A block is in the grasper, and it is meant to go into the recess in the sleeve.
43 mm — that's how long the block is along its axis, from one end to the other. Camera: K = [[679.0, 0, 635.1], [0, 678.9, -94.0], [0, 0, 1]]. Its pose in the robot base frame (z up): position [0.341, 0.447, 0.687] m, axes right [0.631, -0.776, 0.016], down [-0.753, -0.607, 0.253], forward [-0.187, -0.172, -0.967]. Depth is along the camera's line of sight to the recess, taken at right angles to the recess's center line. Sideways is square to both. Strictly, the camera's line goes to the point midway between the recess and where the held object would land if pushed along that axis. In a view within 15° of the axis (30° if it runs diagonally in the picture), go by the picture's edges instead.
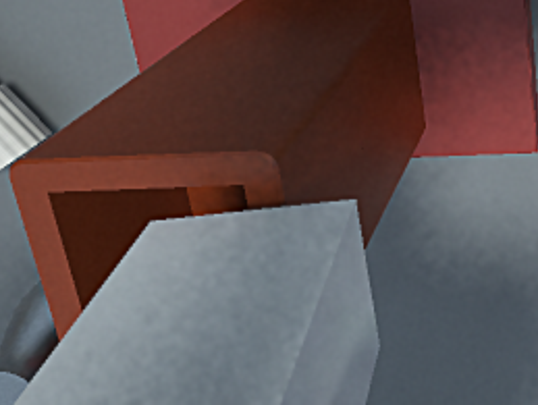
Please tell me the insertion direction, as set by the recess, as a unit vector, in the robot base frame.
[0.00, 0.00, -1.00]

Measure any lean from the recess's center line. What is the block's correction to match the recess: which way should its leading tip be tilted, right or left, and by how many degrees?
Right, 7 degrees

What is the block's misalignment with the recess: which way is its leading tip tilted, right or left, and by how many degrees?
Left, 7 degrees

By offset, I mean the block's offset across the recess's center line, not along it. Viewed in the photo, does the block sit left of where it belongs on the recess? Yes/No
No

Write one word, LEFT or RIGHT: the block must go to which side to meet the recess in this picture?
LEFT

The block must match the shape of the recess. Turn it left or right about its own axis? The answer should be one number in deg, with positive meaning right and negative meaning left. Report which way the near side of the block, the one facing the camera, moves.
-1

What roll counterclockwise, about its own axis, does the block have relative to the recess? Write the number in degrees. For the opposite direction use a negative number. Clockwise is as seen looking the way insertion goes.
-1

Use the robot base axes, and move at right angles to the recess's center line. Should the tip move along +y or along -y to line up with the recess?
+y

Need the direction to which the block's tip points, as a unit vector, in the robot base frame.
[-0.05, 0.11, -0.99]

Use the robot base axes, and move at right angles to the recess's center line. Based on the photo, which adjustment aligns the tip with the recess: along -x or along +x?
-x

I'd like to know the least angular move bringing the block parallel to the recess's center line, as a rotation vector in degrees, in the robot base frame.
[-7, -3, 0]
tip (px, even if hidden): (272, 284)
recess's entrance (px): (165, 269)
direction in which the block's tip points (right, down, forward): [-0.14, -0.28, 0.95]
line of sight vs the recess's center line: 51°
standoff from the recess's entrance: 2.0 mm
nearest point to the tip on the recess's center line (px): (156, 281)
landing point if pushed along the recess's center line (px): (280, 272)
